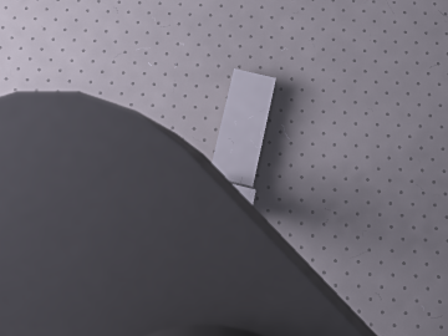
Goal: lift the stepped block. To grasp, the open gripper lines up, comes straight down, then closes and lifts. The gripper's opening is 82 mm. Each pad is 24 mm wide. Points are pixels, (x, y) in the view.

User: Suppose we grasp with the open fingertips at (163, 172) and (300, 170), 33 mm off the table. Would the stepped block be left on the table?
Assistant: No.
